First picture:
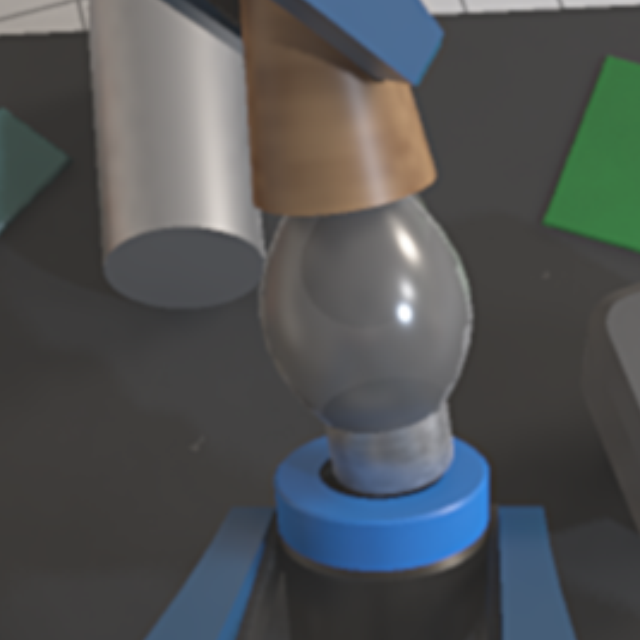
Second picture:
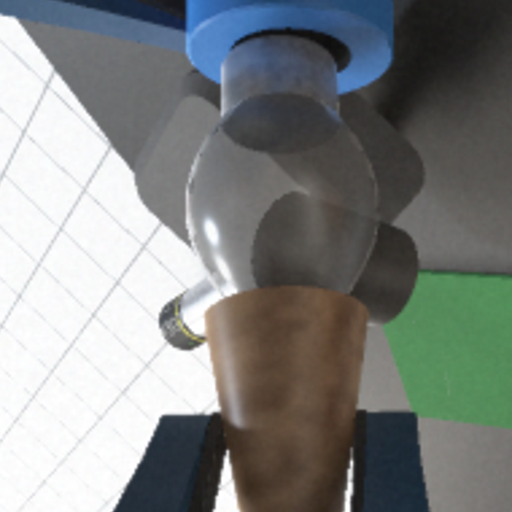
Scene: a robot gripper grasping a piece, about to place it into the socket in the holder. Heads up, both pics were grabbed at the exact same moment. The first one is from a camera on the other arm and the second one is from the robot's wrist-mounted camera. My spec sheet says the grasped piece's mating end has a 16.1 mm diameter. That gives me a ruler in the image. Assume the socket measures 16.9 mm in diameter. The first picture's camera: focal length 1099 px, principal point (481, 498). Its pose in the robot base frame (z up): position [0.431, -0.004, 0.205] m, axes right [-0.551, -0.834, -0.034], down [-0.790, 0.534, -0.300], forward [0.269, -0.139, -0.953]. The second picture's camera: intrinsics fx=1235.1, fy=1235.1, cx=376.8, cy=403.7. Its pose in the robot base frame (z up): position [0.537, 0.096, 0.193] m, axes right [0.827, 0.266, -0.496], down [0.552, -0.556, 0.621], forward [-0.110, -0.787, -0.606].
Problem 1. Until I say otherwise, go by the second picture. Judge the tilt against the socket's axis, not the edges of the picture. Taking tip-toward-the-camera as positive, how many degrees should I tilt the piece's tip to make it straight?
7 degrees
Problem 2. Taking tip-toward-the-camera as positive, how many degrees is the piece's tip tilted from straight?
-7 degrees
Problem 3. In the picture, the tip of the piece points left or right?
left
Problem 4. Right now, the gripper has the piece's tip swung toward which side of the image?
Left
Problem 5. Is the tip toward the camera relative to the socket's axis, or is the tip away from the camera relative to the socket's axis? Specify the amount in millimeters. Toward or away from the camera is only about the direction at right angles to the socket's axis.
1.0 mm away
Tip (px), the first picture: (394, 464)
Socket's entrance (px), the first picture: (381, 470)
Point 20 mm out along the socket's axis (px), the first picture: (375, 328)
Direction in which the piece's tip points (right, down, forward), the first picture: [0.12, 0.85, 0.51]
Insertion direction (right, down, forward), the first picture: [0.00, 0.88, 0.47]
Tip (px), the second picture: (279, 67)
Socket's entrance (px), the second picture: (290, 56)
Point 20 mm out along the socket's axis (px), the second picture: (290, 194)
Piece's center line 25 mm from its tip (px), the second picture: (283, 231)
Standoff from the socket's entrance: 1.1 mm
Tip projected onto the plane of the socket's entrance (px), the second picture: (279, 59)
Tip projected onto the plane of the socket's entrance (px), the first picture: (394, 472)
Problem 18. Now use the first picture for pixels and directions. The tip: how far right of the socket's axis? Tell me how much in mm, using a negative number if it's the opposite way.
1.7
